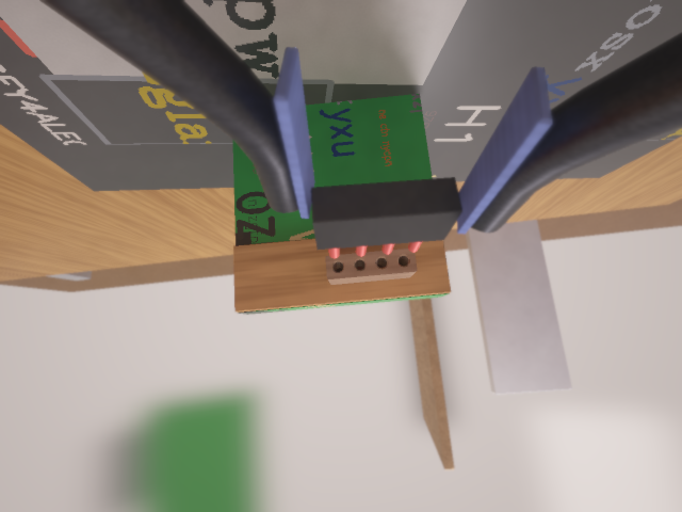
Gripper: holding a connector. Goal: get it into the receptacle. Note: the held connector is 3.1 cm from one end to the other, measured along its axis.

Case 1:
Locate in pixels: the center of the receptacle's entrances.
x=370, y=263
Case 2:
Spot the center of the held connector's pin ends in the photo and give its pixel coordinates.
x=373, y=250
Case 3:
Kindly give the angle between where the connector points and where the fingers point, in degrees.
0 deg
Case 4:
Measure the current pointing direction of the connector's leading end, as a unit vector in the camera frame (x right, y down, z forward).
[0.00, 0.36, 0.93]
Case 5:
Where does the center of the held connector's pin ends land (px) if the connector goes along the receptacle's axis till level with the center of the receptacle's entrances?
x=370, y=264
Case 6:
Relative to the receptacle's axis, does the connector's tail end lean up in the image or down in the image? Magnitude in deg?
up, 9 deg
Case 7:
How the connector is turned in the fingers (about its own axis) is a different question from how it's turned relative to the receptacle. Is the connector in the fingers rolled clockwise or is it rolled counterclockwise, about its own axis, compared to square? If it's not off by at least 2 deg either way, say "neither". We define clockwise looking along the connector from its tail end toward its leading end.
counterclockwise
